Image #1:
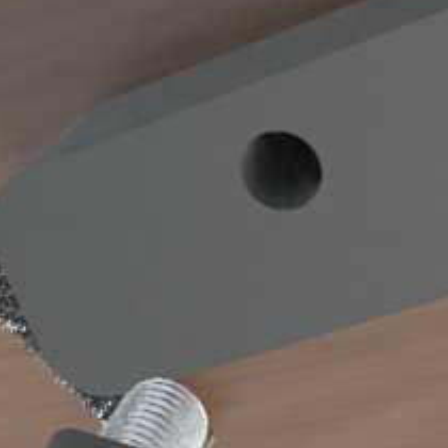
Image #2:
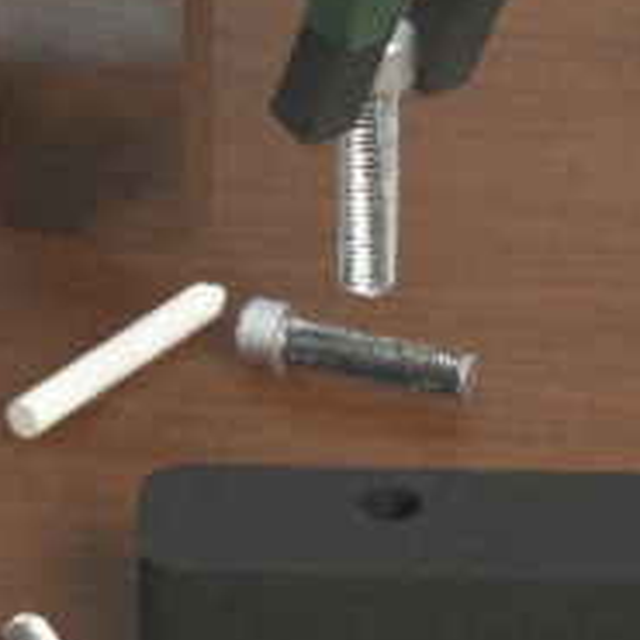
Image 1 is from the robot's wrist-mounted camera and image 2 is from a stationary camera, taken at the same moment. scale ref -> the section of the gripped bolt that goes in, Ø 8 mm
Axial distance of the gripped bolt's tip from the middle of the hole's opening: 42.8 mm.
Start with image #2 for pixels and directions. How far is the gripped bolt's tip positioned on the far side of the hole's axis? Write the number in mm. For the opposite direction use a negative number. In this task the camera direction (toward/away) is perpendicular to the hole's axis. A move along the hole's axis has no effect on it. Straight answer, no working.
-7.6
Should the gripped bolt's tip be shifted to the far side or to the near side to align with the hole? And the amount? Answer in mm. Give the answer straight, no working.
Far side, 7.6 mm
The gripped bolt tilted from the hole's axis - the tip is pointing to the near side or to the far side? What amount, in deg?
0 deg
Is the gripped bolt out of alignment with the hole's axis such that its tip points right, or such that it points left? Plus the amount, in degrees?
0 deg
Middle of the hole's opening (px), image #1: (280,170)
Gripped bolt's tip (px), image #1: (166,417)
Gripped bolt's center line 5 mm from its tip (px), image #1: (149,444)
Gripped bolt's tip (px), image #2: (366,283)
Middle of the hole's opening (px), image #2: (390,503)
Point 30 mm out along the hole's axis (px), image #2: (394,333)
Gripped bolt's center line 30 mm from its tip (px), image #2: (370,98)
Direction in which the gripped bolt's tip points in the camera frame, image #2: [0.07, 0.89, 0.46]
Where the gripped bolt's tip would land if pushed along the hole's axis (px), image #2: (362,530)
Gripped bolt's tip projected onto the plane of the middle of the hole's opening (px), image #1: (274,242)
